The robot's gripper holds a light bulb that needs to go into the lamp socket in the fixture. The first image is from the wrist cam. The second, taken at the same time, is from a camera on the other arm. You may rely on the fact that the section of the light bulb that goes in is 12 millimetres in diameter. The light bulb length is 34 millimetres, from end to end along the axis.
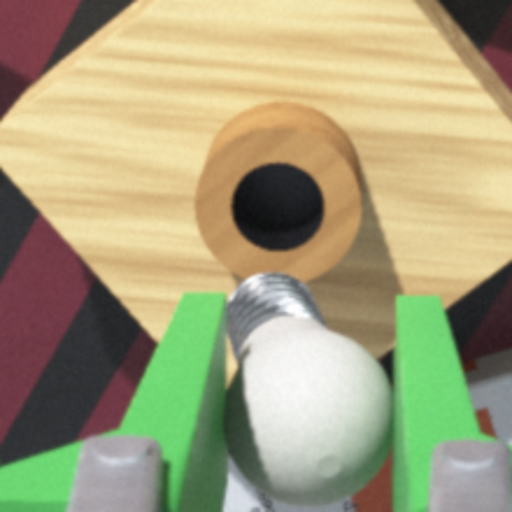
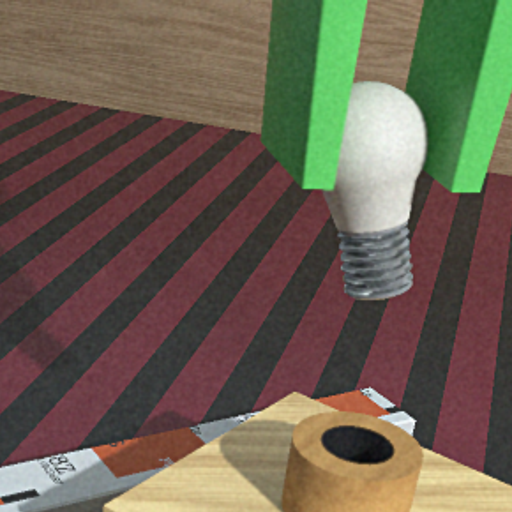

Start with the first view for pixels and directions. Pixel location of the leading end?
(268, 311)
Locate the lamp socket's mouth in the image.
(277, 207)
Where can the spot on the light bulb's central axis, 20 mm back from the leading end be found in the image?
(301, 395)
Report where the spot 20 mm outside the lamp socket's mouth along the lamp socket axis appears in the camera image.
(270, 255)
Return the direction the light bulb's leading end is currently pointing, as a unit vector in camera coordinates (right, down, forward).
[-0.25, -0.36, 0.90]
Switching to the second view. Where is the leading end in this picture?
(378, 288)
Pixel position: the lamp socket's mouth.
(357, 444)
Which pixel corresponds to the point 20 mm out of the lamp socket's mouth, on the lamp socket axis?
(378, 347)
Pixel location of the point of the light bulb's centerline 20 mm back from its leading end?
(367, 173)
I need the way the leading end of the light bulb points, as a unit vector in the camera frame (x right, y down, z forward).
[0.18, 0.88, 0.44]
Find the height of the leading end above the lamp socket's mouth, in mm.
29.3
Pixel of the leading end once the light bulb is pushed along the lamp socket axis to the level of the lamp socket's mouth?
(348, 432)
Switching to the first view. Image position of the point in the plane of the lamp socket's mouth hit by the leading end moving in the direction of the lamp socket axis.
(280, 234)
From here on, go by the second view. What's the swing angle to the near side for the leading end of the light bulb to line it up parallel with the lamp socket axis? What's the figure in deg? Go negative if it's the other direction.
0
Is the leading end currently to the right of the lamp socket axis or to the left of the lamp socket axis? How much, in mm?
2.1 mm left
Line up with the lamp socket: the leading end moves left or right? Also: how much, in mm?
2.1 mm right
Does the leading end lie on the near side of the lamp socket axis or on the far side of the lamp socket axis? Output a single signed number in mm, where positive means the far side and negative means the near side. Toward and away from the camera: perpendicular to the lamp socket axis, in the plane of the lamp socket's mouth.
3.6
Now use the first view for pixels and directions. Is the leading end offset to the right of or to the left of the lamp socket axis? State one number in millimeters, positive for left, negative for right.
-0.9
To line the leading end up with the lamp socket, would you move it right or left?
left
